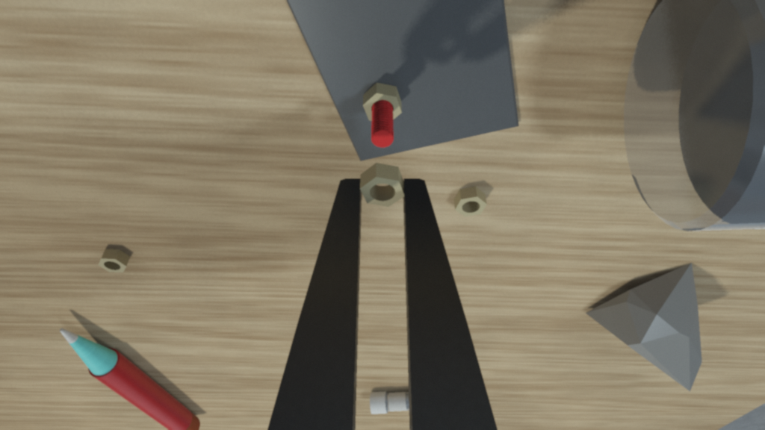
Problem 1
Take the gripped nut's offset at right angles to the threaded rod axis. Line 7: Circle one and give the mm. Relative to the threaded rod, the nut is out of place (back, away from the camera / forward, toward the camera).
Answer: Back, away from the camera, 1.7 mm

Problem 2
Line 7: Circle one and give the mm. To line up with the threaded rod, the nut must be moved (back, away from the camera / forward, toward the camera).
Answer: Forward, toward the camera, 1.7 mm

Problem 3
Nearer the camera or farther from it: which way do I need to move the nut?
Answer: Nearer the camera.
